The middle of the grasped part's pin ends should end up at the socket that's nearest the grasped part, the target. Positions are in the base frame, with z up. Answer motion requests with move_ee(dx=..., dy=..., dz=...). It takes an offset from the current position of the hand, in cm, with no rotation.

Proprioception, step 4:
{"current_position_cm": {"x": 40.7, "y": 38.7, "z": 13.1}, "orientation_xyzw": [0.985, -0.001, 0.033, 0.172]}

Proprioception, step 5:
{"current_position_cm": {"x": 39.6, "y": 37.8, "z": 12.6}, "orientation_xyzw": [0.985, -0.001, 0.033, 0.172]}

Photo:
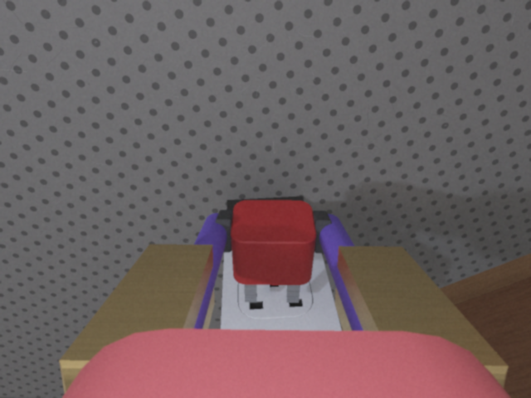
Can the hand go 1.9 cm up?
move_ee(dx=0.0, dy=0.0, dz=1.9)
